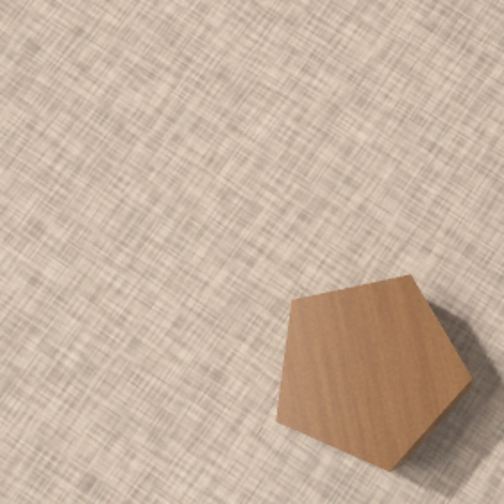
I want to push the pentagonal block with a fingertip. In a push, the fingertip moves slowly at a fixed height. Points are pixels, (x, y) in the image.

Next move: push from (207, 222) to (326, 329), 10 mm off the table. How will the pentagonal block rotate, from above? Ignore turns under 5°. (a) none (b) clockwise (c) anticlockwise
a
